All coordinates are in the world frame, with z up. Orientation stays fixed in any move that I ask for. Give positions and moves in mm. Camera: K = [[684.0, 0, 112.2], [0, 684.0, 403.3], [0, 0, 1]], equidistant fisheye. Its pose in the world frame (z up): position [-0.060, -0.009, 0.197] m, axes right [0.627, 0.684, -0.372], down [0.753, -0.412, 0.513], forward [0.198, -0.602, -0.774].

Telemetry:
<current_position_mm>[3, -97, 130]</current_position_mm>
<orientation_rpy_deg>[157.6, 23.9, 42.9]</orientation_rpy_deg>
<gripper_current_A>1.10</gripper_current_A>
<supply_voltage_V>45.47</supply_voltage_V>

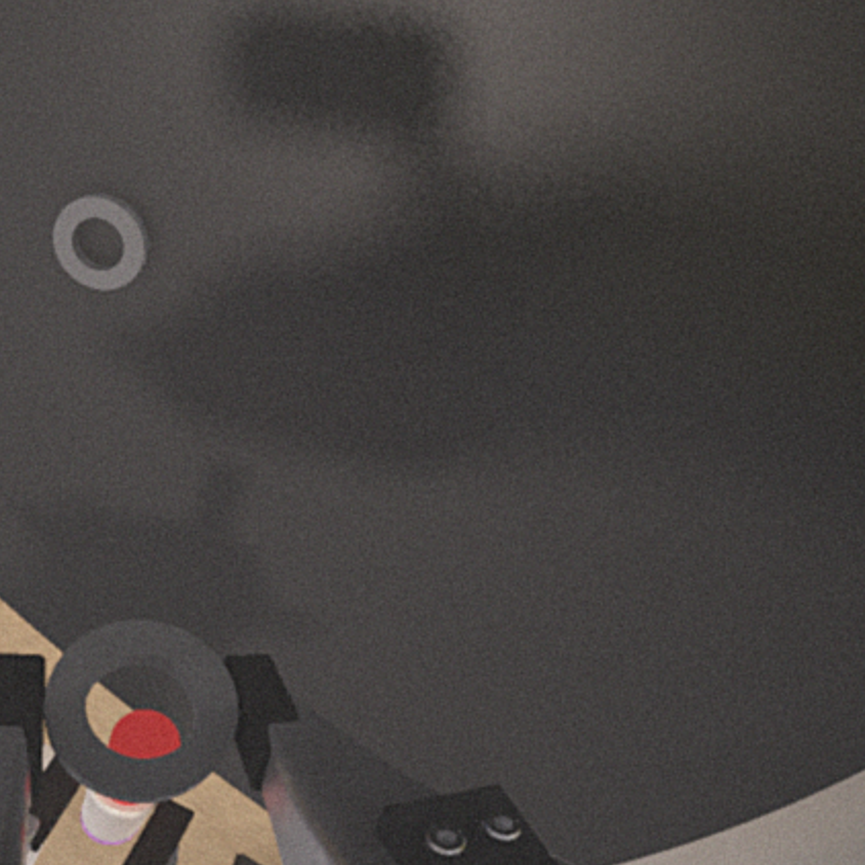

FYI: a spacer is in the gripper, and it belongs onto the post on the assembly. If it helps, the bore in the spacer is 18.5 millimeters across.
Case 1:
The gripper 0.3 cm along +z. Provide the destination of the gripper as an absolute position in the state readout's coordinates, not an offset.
[3, -97, 133]

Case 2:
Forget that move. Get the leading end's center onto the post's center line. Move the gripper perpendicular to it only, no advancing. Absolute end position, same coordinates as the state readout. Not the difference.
[5, -95, 125]

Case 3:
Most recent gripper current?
1.10 A
